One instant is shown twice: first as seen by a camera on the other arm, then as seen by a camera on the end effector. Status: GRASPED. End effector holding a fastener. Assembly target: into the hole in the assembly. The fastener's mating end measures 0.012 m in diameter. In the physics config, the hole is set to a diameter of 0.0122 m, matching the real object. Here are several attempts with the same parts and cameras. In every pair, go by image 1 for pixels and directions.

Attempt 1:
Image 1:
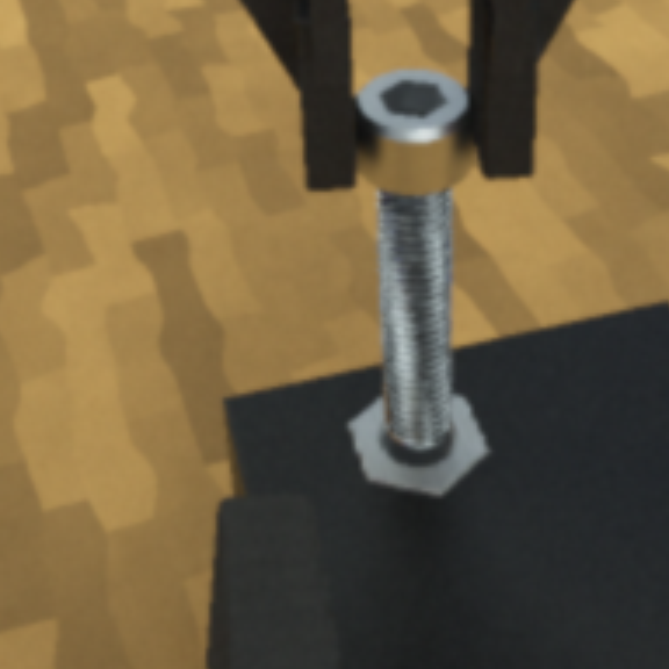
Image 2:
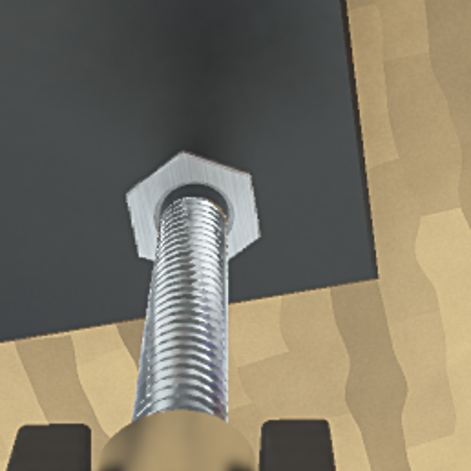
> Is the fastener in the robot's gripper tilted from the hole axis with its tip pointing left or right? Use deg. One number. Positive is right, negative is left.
0
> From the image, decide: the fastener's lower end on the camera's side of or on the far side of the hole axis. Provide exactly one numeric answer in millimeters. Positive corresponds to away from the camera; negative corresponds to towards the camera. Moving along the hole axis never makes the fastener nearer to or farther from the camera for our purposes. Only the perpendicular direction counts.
0.0

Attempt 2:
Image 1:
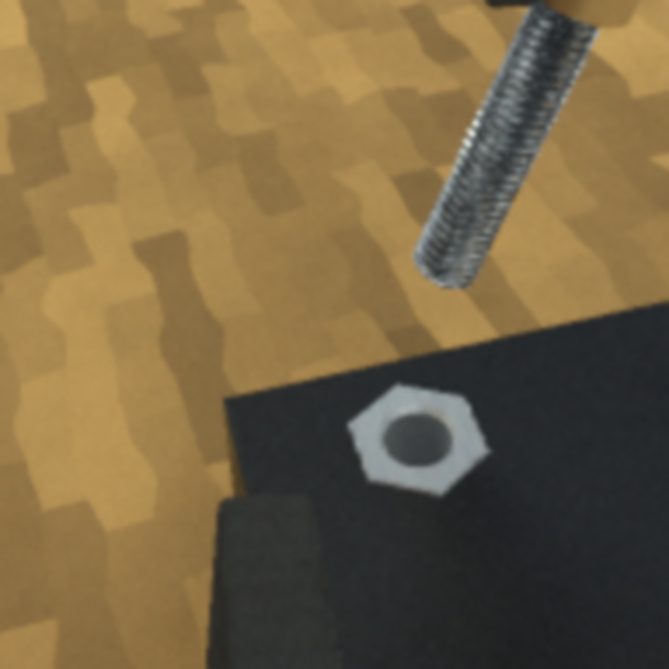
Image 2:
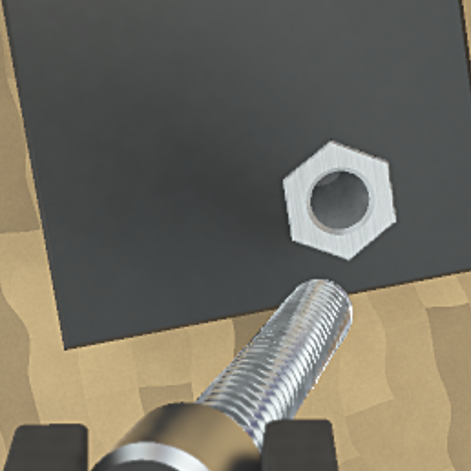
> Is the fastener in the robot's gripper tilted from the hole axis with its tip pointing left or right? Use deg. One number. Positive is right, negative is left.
-21
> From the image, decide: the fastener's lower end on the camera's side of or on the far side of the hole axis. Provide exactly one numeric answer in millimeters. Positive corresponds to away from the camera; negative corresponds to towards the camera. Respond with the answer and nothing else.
13.7
